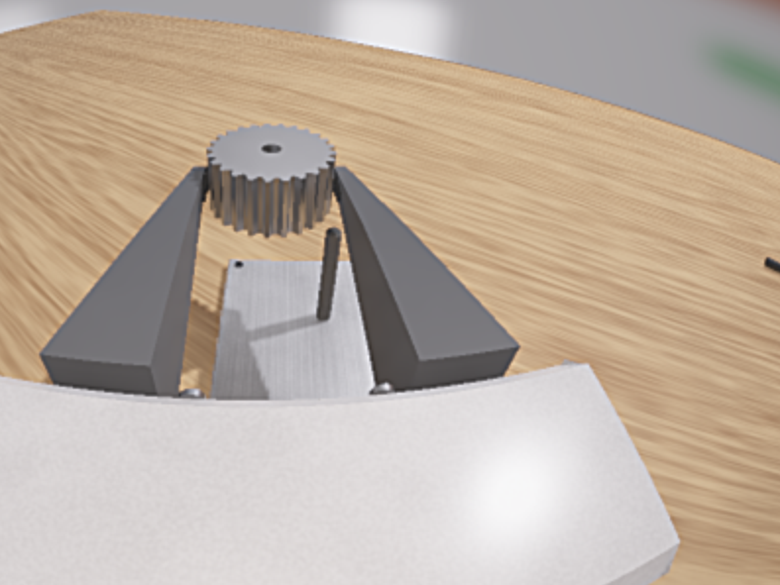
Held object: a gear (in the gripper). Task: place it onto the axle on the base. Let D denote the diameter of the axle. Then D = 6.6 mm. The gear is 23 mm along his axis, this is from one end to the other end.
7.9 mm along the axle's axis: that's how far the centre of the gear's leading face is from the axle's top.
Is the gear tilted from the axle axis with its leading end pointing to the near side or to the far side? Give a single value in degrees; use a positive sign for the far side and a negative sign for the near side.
0

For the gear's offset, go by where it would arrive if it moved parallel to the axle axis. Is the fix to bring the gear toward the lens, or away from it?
Toward the lens, 5.8 mm.

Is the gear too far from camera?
Yes

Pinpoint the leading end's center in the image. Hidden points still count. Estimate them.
(270, 201)

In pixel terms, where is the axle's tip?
(333, 231)

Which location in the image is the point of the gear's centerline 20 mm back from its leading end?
(271, 155)

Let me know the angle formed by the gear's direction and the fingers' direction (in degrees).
89°

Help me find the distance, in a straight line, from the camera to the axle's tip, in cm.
17.7 cm

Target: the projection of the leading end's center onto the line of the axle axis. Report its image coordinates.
(335, 213)

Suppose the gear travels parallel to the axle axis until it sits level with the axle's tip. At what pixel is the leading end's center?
(270, 218)
